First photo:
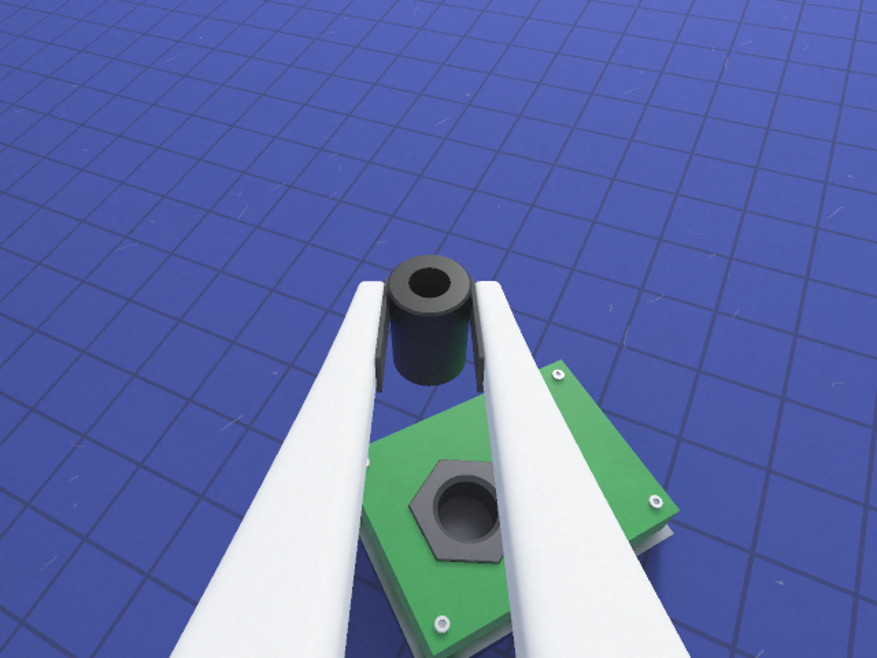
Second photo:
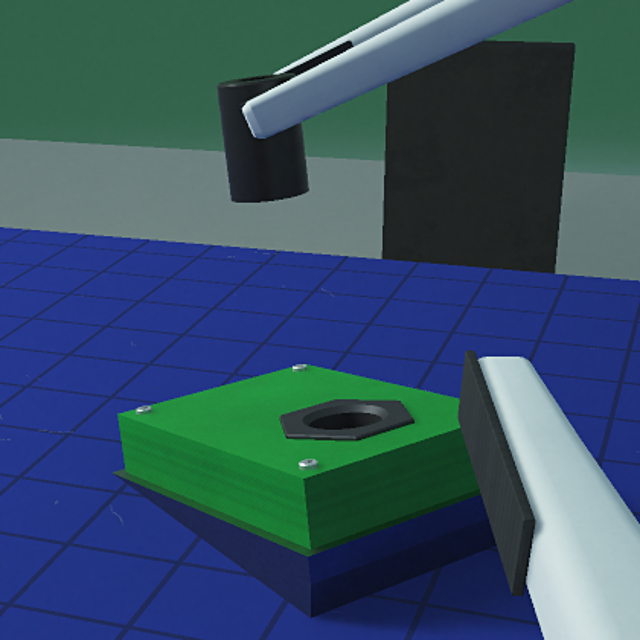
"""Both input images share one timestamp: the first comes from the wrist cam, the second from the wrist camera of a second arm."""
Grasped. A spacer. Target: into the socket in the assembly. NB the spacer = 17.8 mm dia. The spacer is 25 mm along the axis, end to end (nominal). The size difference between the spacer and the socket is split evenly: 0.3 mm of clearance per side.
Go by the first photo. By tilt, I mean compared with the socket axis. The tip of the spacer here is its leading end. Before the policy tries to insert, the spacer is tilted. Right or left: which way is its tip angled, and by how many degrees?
Right, 3 degrees
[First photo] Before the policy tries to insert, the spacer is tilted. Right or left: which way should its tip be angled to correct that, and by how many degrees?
Left, 3 degrees
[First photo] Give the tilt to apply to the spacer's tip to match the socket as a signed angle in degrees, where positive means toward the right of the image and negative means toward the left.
-3°
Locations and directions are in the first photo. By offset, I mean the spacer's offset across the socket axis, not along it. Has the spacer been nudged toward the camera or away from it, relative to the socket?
Away from it
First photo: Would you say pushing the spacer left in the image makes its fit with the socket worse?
Yes
